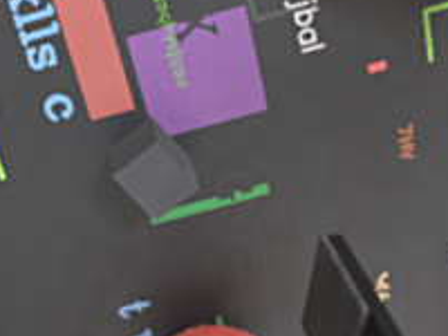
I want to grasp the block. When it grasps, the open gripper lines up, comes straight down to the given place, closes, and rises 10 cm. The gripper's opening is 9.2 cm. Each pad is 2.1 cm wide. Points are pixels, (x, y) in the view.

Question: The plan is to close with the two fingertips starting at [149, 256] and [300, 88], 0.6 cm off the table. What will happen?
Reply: The fingers miss it, and close on air.
